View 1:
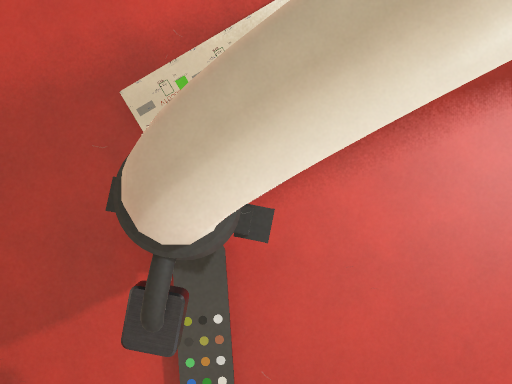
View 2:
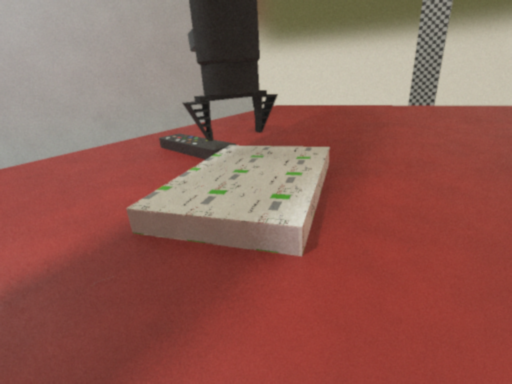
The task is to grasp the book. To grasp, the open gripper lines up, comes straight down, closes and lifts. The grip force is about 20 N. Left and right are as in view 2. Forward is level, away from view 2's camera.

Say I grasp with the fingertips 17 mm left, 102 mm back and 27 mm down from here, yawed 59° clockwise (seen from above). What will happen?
A finger hits the book on the way in.
